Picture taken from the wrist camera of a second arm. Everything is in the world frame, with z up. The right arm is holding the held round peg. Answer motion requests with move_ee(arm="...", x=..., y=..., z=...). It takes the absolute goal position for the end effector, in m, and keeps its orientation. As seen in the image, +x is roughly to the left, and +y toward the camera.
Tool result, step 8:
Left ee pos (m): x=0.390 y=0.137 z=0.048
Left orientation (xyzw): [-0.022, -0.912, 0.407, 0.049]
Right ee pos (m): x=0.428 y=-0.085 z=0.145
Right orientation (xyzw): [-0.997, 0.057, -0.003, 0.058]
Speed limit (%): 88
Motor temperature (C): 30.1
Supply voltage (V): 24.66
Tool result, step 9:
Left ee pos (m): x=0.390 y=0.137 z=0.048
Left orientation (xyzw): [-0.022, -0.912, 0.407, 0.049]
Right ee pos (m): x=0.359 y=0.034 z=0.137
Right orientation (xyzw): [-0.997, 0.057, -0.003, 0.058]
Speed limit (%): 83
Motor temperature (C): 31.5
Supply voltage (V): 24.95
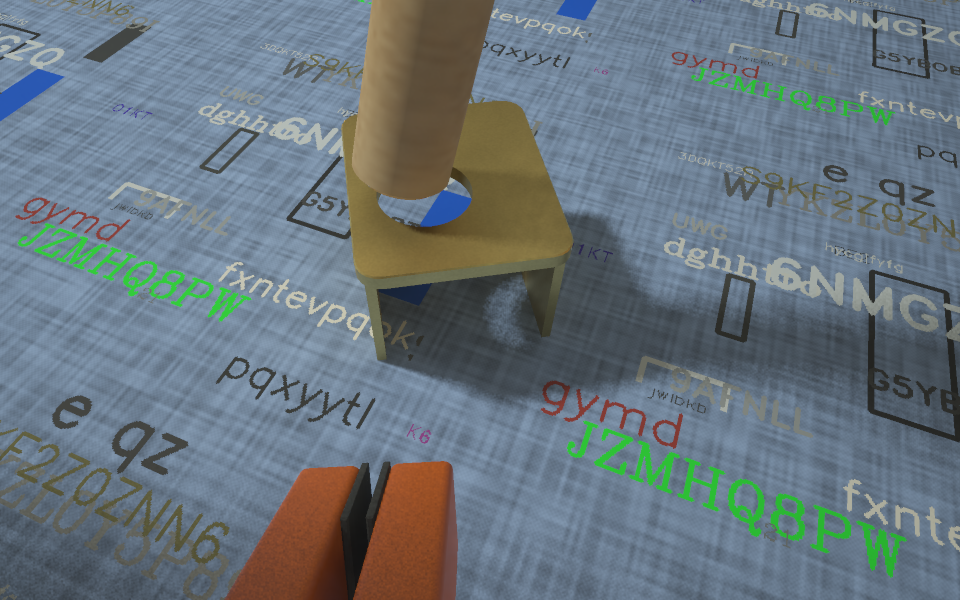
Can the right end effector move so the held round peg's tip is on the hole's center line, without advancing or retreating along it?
move_ee(arm="right", x=0.352, y=0.034, z=0.137)
